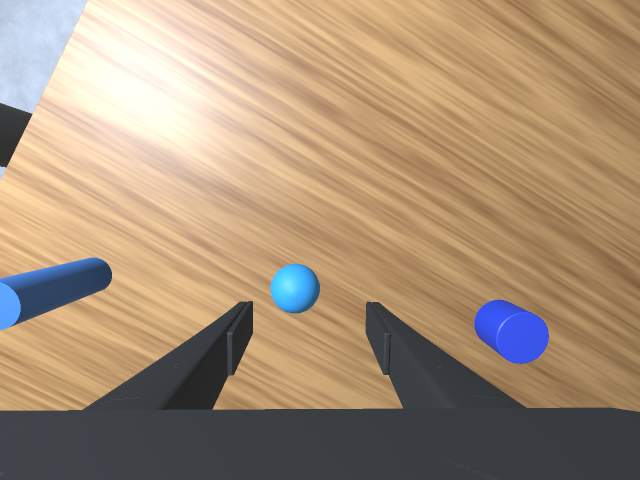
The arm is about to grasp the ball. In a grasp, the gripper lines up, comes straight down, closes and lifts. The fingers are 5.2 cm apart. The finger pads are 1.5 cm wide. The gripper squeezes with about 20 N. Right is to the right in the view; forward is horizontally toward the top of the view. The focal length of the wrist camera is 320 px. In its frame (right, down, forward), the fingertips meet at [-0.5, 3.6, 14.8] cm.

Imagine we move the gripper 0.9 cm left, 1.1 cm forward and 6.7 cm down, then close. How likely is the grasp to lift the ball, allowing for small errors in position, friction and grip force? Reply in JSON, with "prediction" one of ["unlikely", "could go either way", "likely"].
{"prediction": "unlikely"}

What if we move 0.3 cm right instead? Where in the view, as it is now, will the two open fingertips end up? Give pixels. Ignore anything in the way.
[260, 317] and [372, 317]

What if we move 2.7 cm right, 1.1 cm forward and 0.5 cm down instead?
[312, 289] and [421, 290]

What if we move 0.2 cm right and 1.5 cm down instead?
[263, 306] and [365, 307]

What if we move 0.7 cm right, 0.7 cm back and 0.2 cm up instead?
[268, 334] and [381, 334]

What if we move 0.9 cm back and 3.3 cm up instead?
[236, 373] and [379, 373]

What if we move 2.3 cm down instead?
[261, 302] and [358, 302]

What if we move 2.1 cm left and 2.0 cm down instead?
[219, 304] and [319, 304]
